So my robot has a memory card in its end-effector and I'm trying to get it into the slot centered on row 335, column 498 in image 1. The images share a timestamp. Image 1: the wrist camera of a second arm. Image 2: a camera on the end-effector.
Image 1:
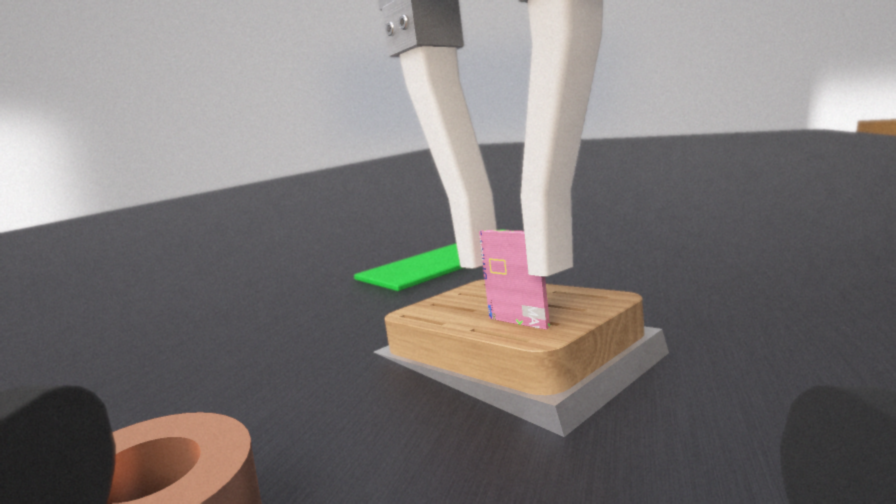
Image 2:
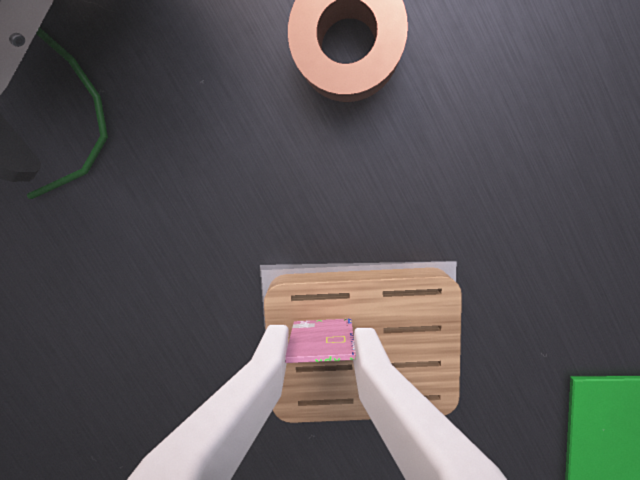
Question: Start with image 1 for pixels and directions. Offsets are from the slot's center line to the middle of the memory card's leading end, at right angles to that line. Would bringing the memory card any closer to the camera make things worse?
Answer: No
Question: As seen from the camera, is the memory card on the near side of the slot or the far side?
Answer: far
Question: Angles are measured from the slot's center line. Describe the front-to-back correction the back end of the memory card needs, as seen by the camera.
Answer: Leaning away from the camera
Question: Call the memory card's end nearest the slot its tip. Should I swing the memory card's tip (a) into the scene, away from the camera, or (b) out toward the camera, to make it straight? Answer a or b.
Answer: b
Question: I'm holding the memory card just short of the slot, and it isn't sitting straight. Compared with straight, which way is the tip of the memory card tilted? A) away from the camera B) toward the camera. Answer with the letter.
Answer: A
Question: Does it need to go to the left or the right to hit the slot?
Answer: left
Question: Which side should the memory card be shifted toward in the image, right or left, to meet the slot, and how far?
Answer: Left, 6.9 mm
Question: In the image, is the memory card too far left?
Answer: No
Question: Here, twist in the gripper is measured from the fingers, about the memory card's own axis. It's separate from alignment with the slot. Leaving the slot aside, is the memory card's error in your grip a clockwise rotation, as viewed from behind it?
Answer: No
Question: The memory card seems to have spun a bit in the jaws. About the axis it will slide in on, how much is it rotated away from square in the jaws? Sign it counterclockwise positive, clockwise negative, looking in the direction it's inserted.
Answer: 5.9°
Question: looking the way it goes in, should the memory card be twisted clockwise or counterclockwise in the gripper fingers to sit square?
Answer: clockwise
